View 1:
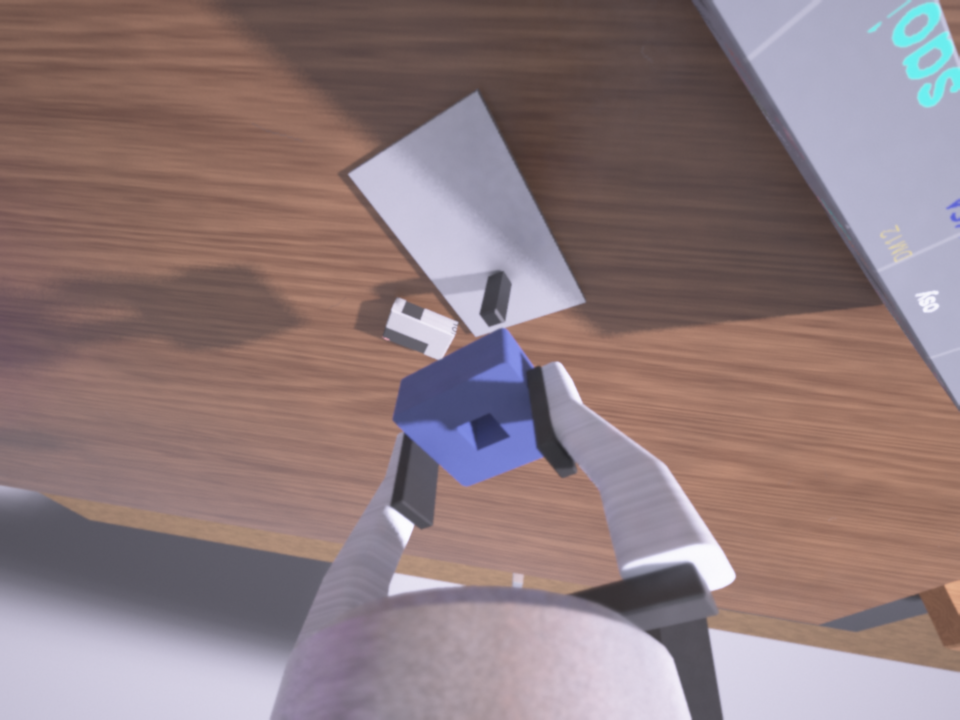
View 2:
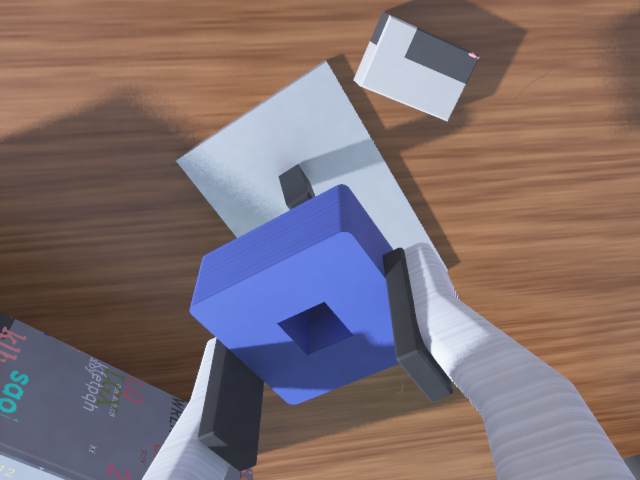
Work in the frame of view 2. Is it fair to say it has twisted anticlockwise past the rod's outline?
Yes
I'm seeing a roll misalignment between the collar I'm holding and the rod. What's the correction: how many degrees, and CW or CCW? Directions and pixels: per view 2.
2° CW
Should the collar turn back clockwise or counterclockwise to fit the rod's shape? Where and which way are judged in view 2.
clockwise
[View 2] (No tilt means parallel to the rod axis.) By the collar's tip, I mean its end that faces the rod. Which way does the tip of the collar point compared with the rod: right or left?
Right
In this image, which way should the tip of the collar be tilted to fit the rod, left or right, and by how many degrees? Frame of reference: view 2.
Left, 11 degrees
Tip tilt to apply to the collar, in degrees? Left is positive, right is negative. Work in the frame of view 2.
+11°
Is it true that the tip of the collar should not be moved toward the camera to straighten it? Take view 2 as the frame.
Yes
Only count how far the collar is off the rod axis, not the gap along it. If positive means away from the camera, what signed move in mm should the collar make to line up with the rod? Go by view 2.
-0.9 mm
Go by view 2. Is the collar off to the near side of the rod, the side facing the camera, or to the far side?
far
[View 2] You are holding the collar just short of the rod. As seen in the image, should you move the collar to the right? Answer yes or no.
Yes
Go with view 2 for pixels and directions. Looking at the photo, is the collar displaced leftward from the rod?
Yes
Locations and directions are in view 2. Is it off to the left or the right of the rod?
left
